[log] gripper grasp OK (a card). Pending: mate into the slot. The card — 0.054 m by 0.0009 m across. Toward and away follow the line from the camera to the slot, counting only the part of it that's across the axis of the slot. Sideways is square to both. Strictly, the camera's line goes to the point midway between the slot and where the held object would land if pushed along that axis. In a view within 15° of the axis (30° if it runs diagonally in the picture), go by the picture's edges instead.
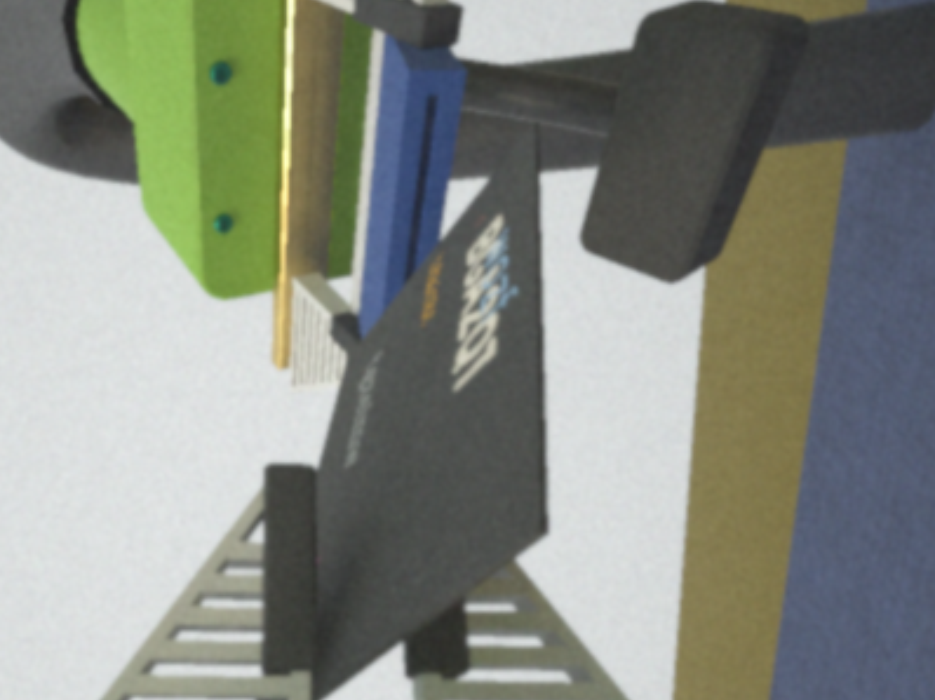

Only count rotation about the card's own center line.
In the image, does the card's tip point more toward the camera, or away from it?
Away
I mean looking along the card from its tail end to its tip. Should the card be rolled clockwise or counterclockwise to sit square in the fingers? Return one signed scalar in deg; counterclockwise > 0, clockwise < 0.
27.4
